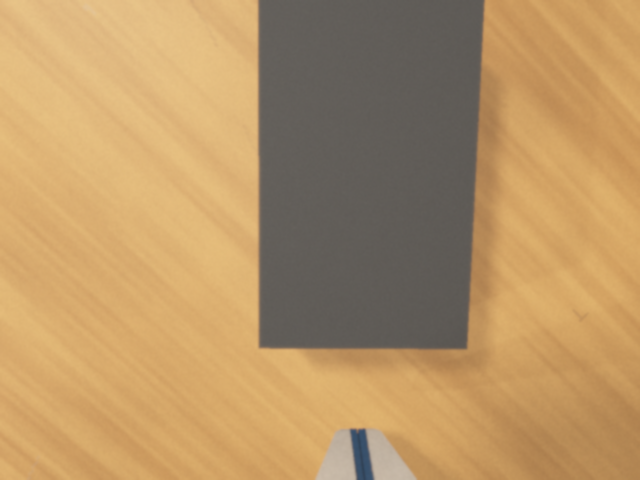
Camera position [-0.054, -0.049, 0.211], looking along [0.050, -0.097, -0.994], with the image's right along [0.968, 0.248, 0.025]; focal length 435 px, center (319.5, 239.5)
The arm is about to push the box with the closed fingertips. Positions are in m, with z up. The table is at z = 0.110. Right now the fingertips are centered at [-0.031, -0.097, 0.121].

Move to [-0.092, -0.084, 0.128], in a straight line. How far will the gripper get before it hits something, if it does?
All the way
